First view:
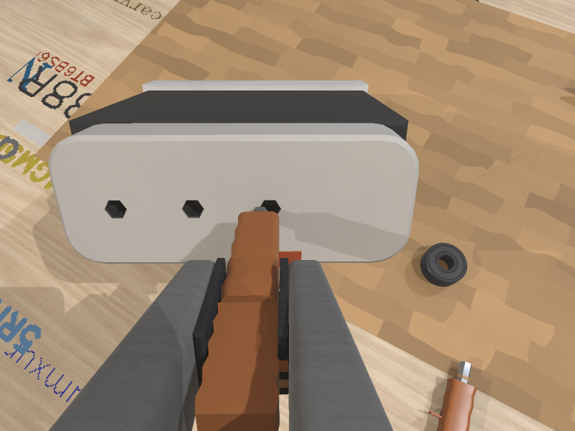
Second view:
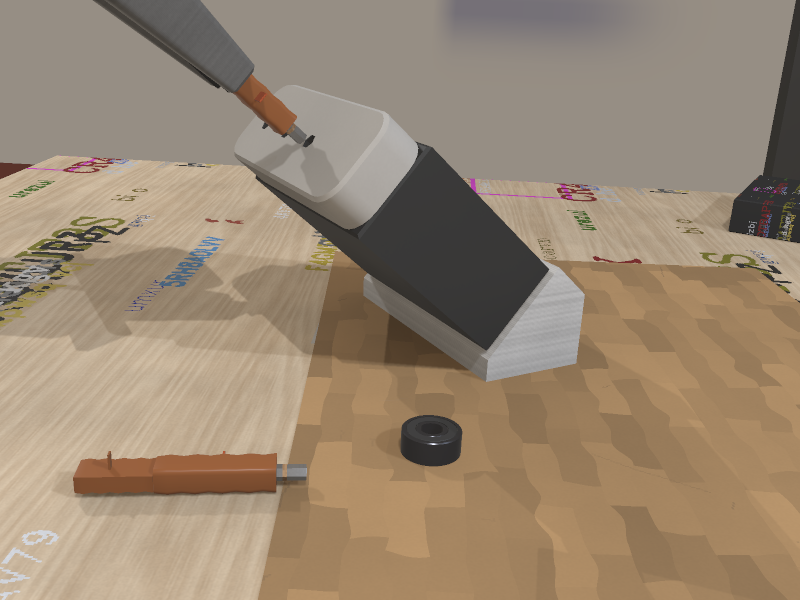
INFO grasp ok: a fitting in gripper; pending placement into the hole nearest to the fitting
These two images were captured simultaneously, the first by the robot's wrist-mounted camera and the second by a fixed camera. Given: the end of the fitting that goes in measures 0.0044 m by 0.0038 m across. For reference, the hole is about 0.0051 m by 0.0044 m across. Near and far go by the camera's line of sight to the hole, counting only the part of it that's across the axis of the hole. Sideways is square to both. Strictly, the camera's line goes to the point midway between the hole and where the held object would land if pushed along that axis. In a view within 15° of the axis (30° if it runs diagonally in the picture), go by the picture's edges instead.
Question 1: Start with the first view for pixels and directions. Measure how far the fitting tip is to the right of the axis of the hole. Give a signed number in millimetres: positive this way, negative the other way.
-2

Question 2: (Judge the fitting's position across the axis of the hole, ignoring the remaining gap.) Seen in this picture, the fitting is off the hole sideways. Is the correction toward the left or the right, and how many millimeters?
Toward the right, 2 mm

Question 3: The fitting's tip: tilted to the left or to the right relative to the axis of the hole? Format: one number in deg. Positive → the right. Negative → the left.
-1

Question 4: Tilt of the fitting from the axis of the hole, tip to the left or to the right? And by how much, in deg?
Left, 1°

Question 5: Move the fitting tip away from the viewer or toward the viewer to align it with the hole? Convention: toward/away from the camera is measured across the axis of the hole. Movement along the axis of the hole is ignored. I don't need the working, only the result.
Toward
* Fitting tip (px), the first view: (260,213)
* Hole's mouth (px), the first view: (270,208)
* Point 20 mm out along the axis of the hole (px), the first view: (266,247)
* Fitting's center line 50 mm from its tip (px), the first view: (243,363)
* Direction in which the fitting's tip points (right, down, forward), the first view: [-0.02, -0.41, 0.91]
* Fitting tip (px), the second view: (302,139)
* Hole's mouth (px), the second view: (308,141)
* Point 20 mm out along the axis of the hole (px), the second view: (265,100)
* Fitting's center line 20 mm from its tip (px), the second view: (258,99)
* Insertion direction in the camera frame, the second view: [0.63, 0.53, 0.57]
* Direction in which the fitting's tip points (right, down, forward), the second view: [0.62, 0.53, 0.58]
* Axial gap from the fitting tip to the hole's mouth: 1 mm
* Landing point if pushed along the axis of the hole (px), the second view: (304,141)
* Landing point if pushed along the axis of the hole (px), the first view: (260,211)
